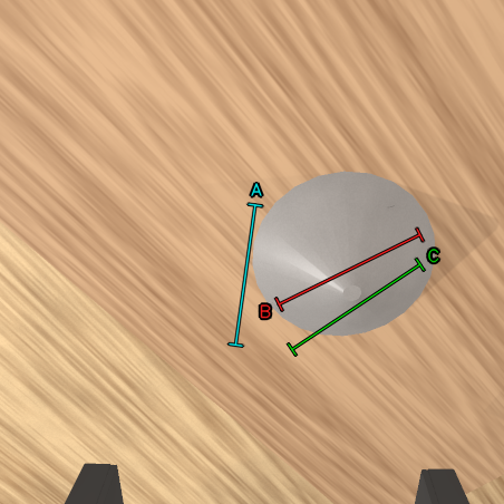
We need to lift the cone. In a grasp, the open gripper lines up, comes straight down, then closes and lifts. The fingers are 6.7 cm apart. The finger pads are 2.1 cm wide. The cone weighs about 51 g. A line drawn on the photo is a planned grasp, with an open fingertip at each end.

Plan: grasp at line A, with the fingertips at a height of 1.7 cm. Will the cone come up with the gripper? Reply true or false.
false
